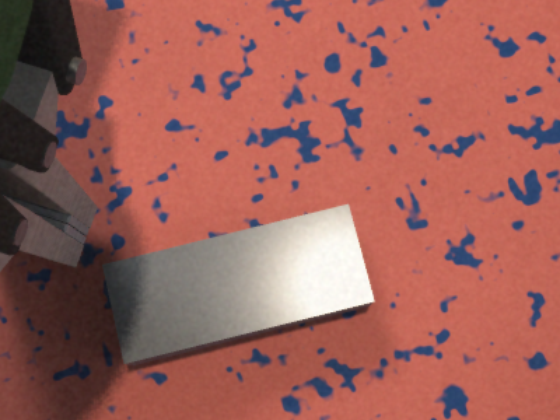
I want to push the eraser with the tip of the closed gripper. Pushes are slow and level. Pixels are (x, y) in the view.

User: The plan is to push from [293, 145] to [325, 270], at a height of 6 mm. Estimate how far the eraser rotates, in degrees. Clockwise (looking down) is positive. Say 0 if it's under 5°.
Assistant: 35
